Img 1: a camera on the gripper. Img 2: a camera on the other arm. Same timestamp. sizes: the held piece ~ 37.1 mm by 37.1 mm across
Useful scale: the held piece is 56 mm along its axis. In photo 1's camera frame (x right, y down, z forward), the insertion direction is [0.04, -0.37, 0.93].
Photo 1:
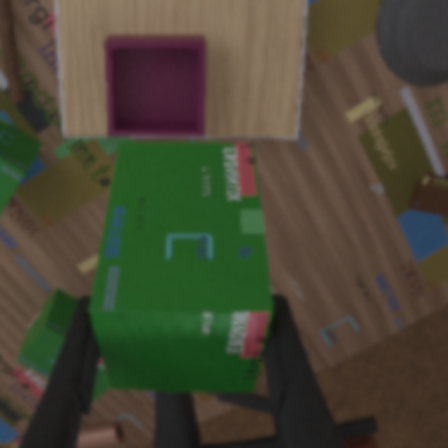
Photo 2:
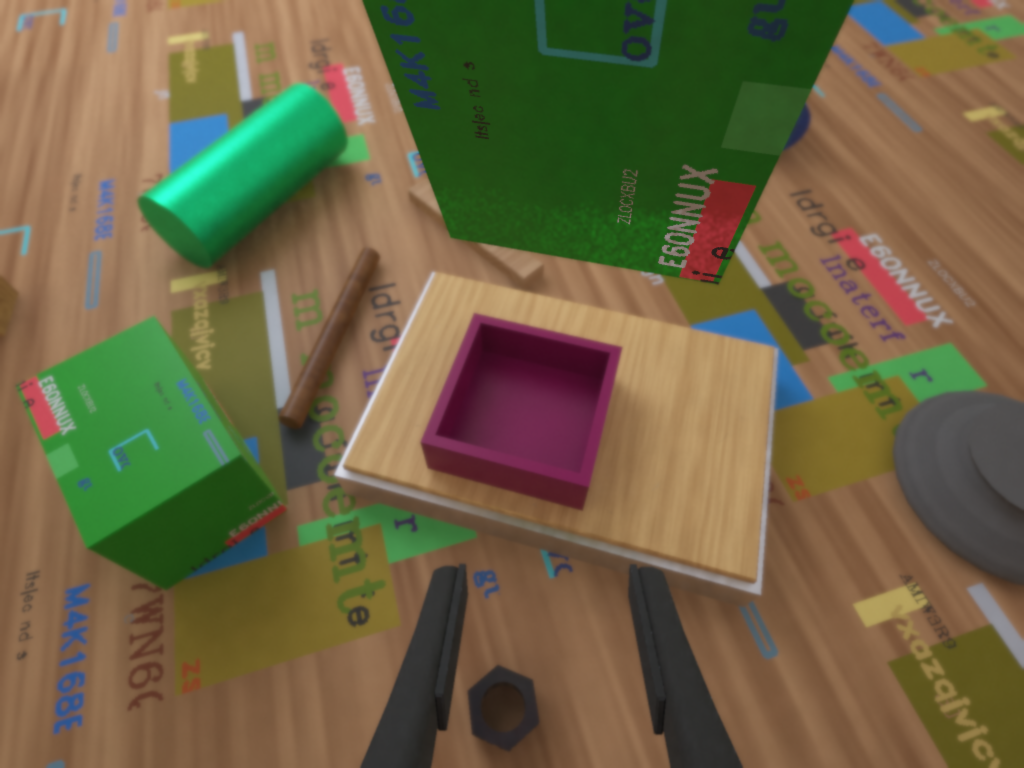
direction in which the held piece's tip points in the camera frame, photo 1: [0.07, -0.61, 0.79]
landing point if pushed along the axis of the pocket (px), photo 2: (565, 424)
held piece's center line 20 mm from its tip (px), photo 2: (615, 33)
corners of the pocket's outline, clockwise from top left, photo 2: (480, 322), (610, 352), (580, 473), (435, 435)
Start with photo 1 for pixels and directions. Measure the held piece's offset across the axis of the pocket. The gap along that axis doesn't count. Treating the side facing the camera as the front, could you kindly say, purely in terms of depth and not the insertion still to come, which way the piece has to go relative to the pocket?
Toward the front
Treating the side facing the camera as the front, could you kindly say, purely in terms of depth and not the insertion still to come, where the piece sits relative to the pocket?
Behind it
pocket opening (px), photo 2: (526, 392)
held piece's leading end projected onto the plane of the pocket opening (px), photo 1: (183, 105)
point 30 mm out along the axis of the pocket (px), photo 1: (152, 112)
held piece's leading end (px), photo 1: (186, 190)
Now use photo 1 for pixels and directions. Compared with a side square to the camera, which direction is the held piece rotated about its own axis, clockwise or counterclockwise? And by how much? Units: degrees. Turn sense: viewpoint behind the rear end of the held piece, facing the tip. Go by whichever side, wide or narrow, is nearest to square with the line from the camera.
counterclockwise, 1°
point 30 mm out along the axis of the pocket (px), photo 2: (529, 322)
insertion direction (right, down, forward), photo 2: [0.00, 0.54, 0.84]
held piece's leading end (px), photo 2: (607, 149)
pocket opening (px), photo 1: (155, 90)
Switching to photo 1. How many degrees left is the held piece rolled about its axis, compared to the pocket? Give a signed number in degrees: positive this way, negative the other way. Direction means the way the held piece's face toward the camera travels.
1
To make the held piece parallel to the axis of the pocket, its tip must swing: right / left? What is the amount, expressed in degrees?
left, 1°
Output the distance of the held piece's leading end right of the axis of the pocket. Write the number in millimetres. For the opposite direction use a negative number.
13
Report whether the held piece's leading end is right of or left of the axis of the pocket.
right
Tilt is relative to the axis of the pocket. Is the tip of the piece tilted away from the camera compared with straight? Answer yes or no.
no
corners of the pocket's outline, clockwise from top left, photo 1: (111, 48), (199, 48), (198, 131), (113, 130)
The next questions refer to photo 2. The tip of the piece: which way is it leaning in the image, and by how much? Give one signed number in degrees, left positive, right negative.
-4°
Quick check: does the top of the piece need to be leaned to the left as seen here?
No.
